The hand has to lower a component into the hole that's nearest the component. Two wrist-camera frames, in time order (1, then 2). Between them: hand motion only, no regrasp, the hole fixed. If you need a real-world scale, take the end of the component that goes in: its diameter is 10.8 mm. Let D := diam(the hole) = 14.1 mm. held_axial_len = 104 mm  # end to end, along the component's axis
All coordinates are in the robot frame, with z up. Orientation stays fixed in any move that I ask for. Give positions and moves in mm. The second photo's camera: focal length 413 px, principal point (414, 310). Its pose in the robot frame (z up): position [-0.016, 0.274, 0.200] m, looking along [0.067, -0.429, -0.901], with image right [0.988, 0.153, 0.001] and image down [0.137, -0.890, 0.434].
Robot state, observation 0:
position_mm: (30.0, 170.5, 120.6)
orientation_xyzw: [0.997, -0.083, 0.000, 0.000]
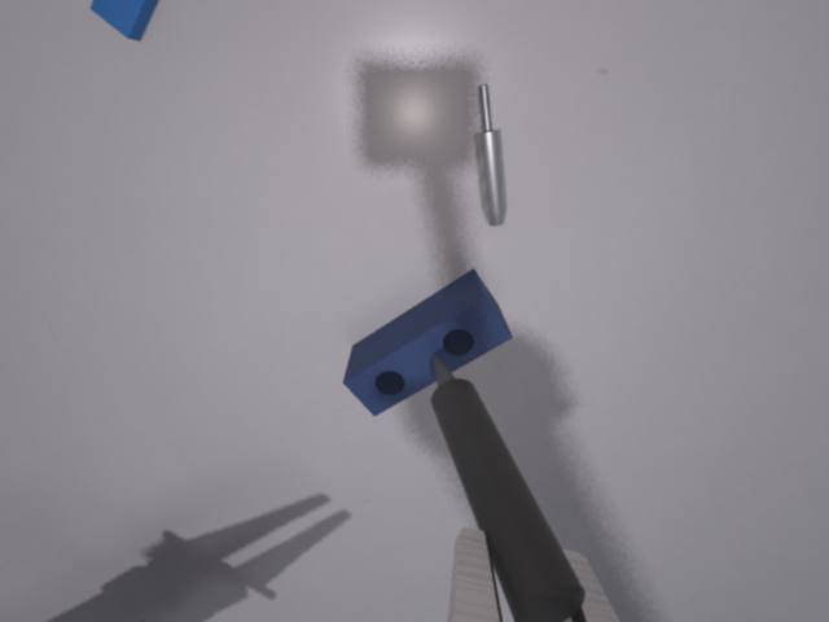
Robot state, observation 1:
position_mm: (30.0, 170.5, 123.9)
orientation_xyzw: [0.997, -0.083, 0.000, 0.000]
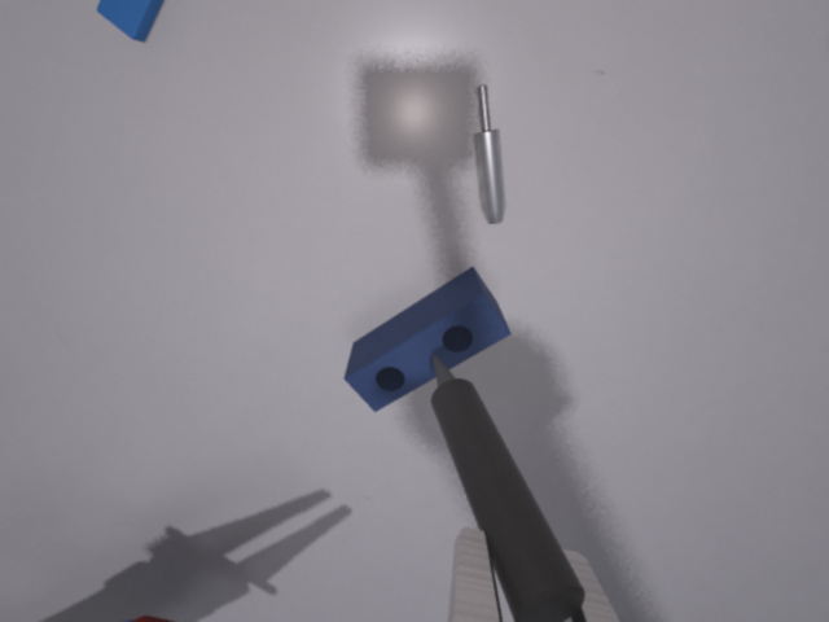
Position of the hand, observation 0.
(30.0, 170.5, 120.6)
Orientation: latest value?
[0.997, -0.083, 0.000, 0.000]
